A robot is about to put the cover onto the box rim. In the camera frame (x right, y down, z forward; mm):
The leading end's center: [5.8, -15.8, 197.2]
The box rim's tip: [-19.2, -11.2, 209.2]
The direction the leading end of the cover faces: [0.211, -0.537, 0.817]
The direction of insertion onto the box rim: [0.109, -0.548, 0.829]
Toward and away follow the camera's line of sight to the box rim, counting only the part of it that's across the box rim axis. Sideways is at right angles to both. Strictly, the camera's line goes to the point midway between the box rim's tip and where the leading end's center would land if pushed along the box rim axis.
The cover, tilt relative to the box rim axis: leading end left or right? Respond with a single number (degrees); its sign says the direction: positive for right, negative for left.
+6
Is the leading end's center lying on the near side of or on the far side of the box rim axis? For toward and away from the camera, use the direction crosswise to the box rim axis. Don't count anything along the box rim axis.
Near side
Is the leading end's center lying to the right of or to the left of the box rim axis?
Right
